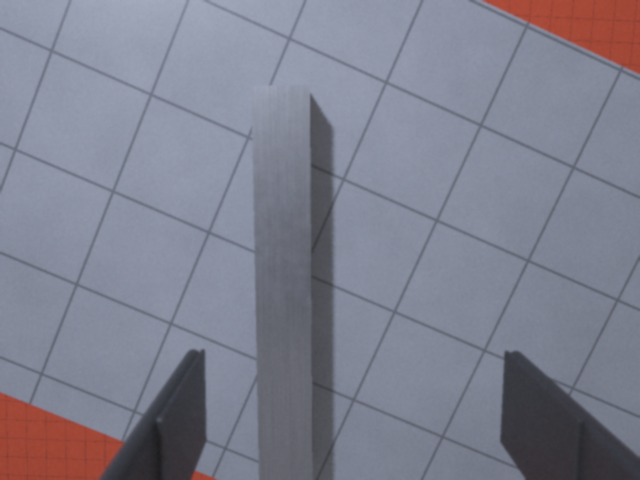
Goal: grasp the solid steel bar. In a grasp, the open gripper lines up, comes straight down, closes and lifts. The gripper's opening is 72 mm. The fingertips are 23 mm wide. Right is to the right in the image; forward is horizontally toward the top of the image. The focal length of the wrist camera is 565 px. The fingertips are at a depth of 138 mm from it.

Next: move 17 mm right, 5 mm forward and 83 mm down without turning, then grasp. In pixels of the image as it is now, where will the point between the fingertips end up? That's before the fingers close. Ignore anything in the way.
(382, 298)

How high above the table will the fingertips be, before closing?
10 mm

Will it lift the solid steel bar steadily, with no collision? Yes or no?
No

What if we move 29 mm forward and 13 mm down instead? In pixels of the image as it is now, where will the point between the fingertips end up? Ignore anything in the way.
(351, 268)

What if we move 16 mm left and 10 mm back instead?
(290, 435)

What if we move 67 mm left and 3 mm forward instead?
(78, 385)

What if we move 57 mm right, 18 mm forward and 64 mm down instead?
(504, 273)
